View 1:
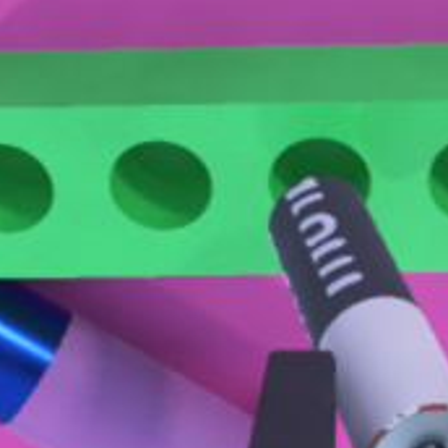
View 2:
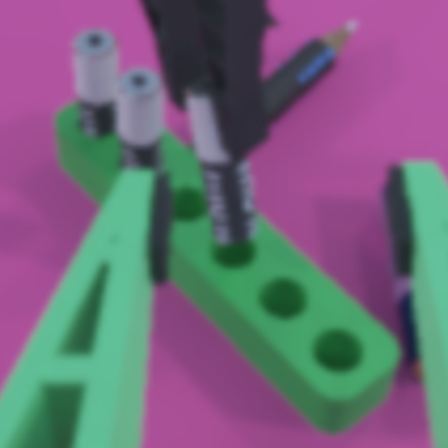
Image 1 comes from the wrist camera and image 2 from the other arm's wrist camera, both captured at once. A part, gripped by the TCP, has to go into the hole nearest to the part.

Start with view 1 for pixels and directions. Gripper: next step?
Swing the part's rear end 18° to the left, pivoting on its tip. Then slide it straight in.
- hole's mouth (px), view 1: [320, 183]
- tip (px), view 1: [316, 218]
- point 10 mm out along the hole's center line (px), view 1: [316, 219]
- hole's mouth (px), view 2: [233, 249]
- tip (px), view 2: [235, 230]
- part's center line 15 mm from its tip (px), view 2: [228, 190]
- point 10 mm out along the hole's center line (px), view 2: [234, 229]
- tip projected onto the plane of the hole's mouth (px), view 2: [234, 249]
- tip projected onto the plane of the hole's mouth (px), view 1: [320, 186]
